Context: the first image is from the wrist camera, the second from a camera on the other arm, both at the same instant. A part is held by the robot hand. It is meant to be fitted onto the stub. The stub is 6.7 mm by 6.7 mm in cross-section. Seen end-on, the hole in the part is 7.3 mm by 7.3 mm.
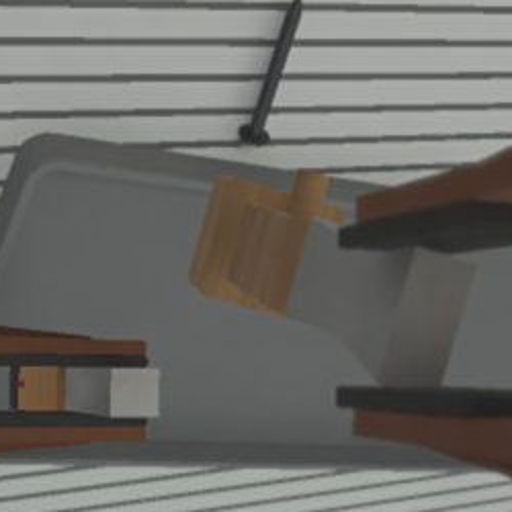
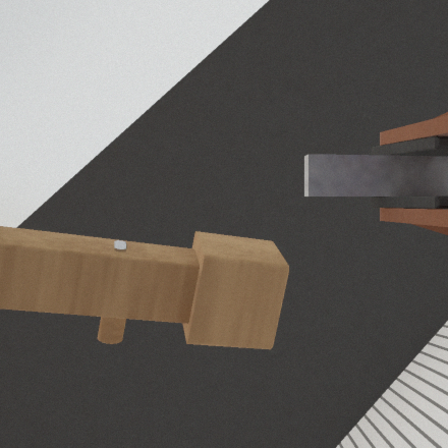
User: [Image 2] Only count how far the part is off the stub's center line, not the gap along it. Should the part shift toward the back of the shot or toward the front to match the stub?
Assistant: Toward the front
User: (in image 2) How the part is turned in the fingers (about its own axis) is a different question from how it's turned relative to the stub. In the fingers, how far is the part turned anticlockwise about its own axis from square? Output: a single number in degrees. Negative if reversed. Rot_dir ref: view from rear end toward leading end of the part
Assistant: -14
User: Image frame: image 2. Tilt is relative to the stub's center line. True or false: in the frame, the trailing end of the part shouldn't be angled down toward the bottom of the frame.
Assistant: False
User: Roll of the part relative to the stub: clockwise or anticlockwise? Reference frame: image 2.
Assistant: Clockwise
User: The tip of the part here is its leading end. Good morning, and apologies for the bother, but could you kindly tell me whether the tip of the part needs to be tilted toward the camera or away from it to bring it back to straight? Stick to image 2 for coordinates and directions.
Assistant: Toward
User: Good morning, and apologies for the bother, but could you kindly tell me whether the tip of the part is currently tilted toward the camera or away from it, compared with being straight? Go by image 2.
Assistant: Away
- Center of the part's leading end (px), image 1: (255, 243)
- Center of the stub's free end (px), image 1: (135, 392)
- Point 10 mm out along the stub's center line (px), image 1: (154, 394)
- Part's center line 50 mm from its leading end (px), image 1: (329, 278)
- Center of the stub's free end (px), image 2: (306, 175)
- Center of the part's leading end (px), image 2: (272, 293)
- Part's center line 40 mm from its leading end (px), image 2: (28, 269)
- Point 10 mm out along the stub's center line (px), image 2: (243, 175)
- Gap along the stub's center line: 4.4 mm
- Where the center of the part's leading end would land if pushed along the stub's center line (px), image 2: (297, 292)
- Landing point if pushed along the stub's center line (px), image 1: (245, 245)
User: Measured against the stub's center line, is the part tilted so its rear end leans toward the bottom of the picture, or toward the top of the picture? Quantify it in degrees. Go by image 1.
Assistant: Down, 8°
